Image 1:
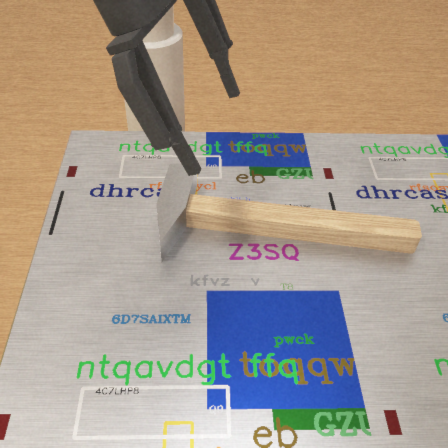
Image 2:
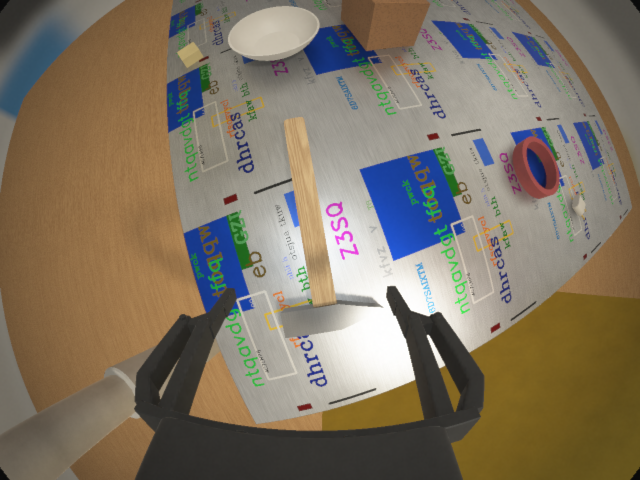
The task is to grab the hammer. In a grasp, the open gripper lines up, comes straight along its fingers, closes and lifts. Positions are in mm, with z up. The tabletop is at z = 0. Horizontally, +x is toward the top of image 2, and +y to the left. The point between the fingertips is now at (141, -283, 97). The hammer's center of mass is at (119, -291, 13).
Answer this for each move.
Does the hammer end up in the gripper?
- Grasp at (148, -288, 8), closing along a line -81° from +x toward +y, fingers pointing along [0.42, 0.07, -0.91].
Yes.
